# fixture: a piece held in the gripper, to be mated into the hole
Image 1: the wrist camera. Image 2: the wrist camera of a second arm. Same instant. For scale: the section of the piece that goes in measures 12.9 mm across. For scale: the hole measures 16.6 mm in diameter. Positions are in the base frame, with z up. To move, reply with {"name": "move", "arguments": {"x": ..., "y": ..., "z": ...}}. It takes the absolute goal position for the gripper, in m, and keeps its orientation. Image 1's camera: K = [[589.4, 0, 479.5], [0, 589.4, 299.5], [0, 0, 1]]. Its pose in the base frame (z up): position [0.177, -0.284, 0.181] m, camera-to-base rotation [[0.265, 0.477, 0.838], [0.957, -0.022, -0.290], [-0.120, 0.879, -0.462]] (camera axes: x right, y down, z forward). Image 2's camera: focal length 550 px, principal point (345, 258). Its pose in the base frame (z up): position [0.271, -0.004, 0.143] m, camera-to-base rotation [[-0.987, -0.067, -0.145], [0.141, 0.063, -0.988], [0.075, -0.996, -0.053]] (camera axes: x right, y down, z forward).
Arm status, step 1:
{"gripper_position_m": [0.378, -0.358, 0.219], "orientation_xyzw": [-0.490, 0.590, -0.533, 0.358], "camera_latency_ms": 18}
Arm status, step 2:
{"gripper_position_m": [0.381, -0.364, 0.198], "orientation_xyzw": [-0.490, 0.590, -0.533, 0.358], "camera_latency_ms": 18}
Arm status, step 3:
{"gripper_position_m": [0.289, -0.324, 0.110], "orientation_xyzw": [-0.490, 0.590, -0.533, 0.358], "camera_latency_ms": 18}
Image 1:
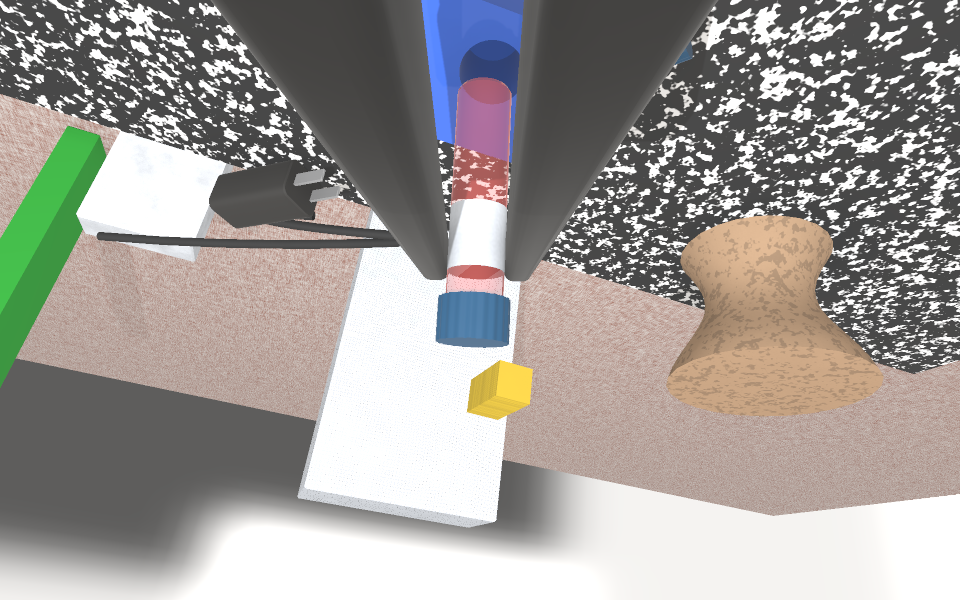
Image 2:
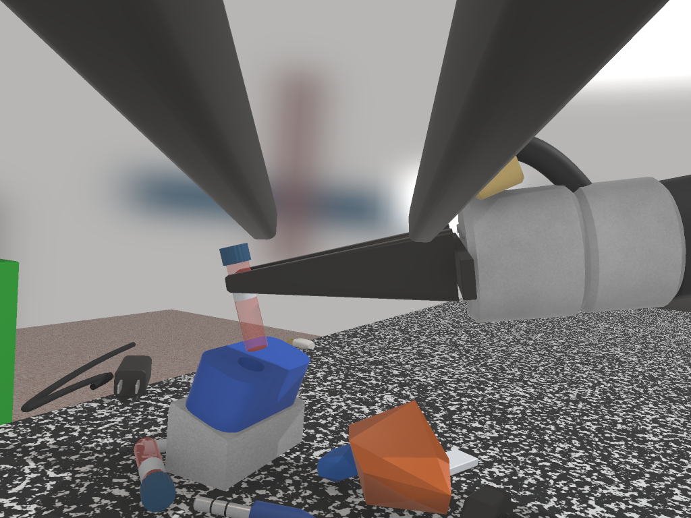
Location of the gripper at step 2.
[0.381, -0.364, 0.198]
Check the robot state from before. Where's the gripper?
[0.289, -0.324, 0.110]
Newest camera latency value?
18 ms
